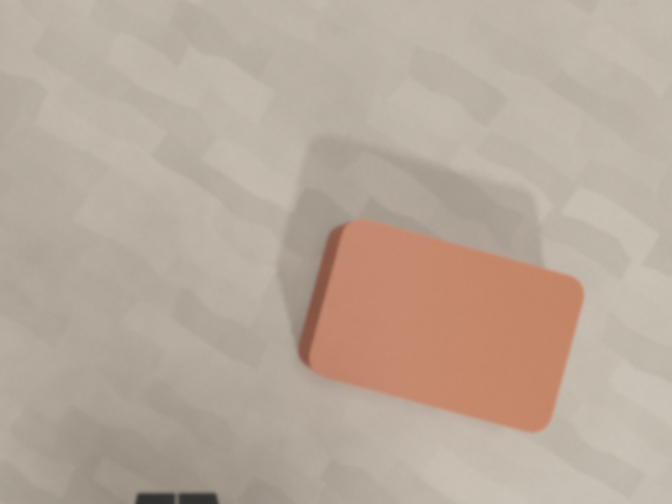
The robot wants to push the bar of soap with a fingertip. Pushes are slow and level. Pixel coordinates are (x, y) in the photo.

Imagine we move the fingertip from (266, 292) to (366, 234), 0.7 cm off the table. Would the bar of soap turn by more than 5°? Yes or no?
Yes
